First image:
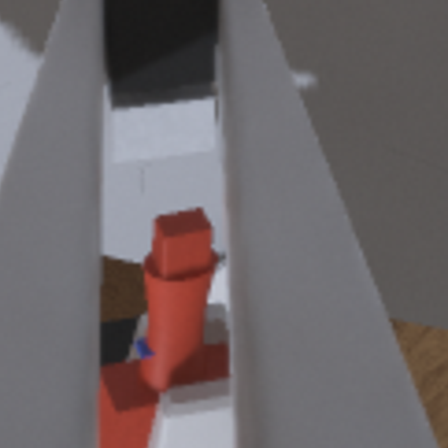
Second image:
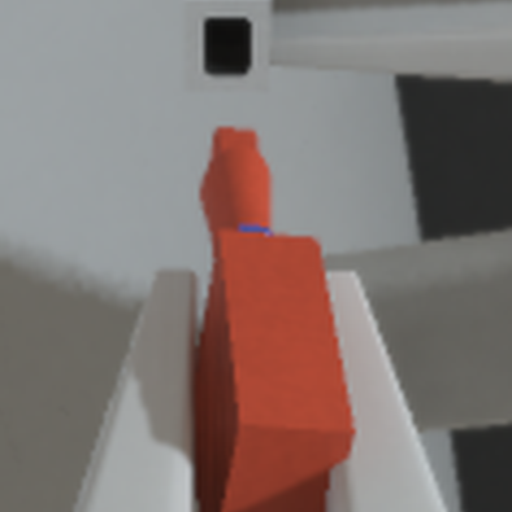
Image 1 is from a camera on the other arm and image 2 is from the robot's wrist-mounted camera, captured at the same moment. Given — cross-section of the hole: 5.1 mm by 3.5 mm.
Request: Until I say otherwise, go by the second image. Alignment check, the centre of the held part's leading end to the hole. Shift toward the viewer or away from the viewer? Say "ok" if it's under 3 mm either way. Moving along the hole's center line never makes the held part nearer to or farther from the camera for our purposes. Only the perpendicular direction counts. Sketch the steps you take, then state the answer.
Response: The second image: tip at (231, 154), hole at (227, 46)
The first image: tip at (183, 222), hole at (156, 129)
Let g be the gap along the axis, d the offset away from the second image's camera, and s the offset to the right in the second image
s ≈ 0.4 mm
In the second image it looks 7.9 mm out along the axis: 0.51 g + 0.86 d = 7.9
In the first image it looks 8.3 mm out along the axis: 0.73 g - 0.13 d + 0.67 s = 8.3
Solving: g = 11.4 mm, d = 2.4 mm
Final answer: ok
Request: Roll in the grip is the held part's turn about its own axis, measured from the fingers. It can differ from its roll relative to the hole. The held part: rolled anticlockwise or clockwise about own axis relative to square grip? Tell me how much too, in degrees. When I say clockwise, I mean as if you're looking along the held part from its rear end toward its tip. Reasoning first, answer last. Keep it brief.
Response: Across its tip, its midline runs from (210, 152) to (252, 156)
Square in the fingers, that would run from (210, 154) to (252, 153)
So it's rolled about 8° clockwise
Final answer: clockwise, 8°
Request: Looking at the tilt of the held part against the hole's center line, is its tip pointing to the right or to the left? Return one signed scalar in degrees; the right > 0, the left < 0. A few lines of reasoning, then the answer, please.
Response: Tip at (231, 154)
30 mm back along its center line: (263, 417)
If it were straight, that would be at (230, 437)
The difference has a component of 33.2 px to the right
At about 16.89 px/mm, that's 33.2 / 16.89 = 2.0 mm
Its rear end leans asin(2.0 / 30) = 4° that way, so its tip points to the left
Final answer: -4
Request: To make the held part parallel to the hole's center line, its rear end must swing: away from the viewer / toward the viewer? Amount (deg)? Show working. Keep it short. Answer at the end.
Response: If it were straight, the held part would be seen about 34° from end-on
It's seen about 31° from end-on
Its rear end leans 34 - 31 = 3° toward the viewer, so its tip points away from the viewer
Final answer: away, 3°
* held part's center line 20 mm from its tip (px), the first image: (172, 372)
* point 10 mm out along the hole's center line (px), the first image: (155, 212)
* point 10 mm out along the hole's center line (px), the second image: (226, 115)
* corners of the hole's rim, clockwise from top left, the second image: (204, 18), (249, 18), (249, 74), (204, 74)
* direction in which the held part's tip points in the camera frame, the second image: [-0.06, -0.46, 0.88]
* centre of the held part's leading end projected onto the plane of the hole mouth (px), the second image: (231, 73)
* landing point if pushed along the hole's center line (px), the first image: (185, 128)
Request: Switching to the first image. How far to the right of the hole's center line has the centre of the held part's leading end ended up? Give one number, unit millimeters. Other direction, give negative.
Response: 2.5
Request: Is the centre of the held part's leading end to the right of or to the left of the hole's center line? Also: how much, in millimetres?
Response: right, 2.5 mm
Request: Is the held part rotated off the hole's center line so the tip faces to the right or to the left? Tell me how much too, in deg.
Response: right, 2°
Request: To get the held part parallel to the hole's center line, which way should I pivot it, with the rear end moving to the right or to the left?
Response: right
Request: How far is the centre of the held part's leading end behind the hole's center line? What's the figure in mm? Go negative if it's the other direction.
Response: 0.1
